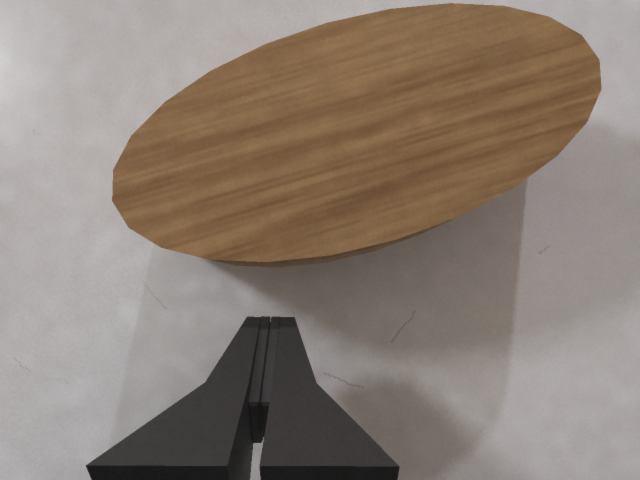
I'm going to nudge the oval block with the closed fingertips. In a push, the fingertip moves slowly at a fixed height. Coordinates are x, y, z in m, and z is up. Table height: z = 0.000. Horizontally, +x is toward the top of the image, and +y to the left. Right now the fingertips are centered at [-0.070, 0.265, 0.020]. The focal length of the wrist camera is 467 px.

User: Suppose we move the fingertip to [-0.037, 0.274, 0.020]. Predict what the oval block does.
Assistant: It slides, and turns clockwise by about 20° (seen from above).

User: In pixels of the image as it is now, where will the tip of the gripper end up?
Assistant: [236, 200]

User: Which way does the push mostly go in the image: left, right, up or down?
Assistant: up

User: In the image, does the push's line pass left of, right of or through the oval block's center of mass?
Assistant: Left of it
